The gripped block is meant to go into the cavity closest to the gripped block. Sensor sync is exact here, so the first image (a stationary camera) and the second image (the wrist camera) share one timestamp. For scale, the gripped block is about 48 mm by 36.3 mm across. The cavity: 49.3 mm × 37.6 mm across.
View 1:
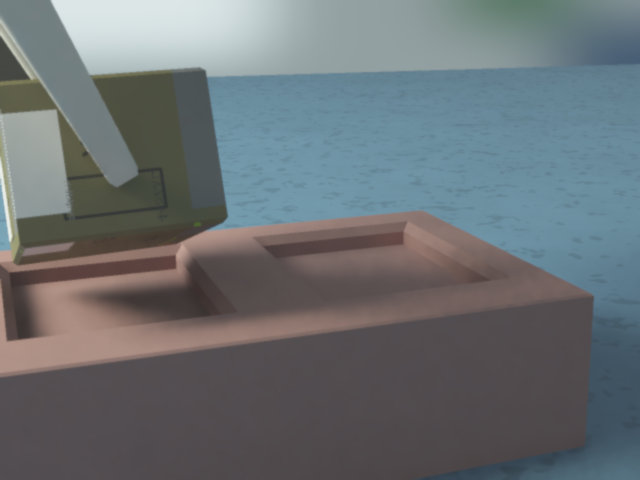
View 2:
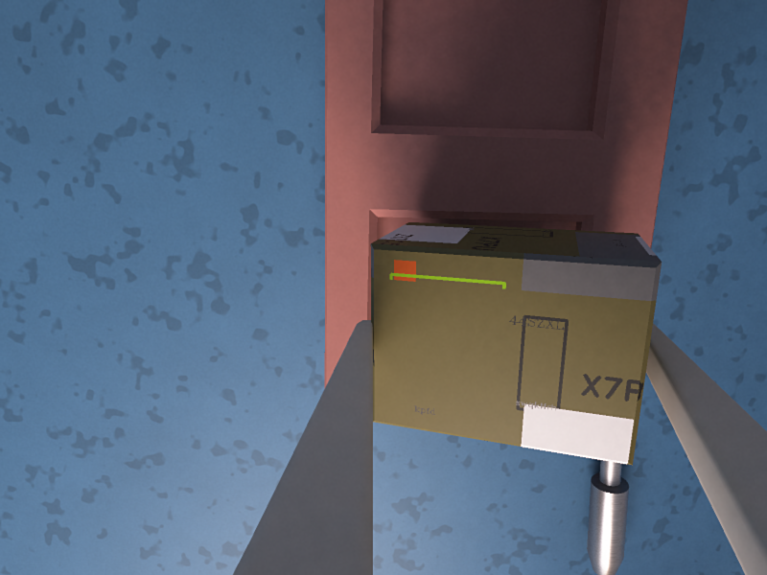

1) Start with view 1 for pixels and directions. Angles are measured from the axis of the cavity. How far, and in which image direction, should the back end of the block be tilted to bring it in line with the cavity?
4° to the right

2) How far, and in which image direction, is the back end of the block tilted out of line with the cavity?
4° to the left

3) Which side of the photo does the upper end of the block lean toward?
The left.

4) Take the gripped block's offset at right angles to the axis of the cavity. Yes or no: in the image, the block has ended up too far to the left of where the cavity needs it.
No

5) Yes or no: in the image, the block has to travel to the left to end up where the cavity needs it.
Yes

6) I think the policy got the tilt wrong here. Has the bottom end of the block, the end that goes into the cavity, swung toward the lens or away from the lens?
toward

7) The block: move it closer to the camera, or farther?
Farther
